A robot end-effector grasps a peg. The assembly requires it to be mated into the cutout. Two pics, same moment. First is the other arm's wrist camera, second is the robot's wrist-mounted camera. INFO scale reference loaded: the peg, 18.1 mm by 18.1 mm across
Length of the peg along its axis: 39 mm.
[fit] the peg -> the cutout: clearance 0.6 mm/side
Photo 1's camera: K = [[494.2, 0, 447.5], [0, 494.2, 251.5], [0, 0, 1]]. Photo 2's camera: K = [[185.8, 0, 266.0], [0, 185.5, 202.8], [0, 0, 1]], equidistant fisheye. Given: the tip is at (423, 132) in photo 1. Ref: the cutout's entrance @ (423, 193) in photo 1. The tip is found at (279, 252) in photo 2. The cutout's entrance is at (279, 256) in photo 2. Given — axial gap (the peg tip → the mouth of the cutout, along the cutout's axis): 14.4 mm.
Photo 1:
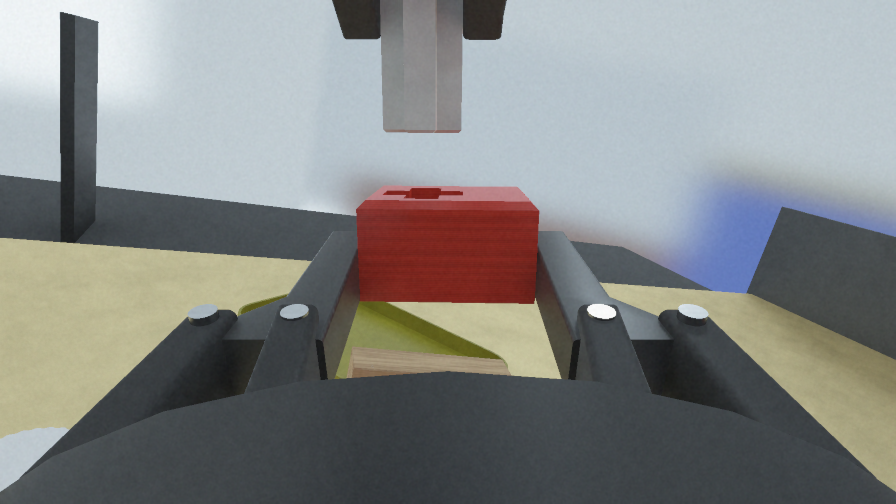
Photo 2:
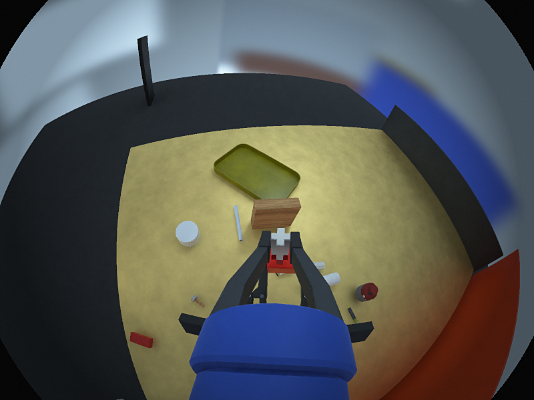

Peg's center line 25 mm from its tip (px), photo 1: (422, 18)
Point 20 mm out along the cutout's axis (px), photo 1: (423, 108)
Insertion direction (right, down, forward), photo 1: [-0.01, 0.97, 0.25]
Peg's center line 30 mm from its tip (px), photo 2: (280, 240)
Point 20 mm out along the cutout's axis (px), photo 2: (280, 250)
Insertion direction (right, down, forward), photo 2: [0.05, 0.59, 0.80]
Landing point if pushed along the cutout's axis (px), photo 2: (279, 256)
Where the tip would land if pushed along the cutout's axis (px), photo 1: (423, 193)

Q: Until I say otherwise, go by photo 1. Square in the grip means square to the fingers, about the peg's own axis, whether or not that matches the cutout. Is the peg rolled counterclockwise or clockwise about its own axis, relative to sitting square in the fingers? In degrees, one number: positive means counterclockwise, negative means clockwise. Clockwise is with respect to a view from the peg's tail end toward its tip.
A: 0.0

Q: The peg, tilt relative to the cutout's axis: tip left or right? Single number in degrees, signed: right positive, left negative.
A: -0.1
